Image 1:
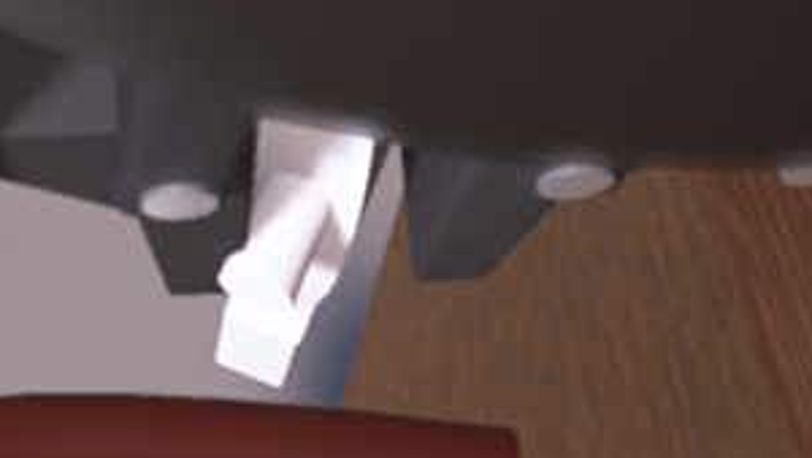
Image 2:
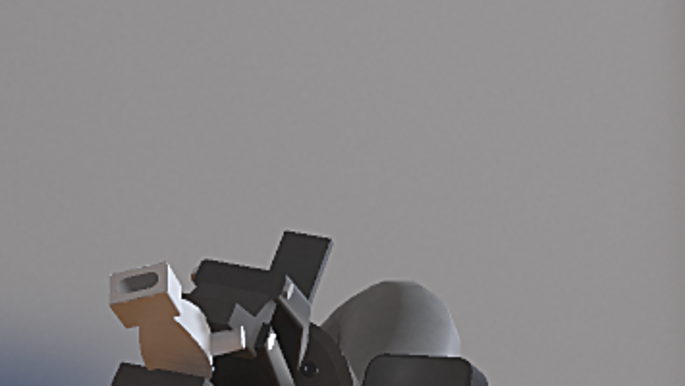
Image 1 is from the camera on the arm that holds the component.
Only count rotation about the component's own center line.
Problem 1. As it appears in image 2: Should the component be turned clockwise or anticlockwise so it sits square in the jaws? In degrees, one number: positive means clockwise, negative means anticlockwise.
26
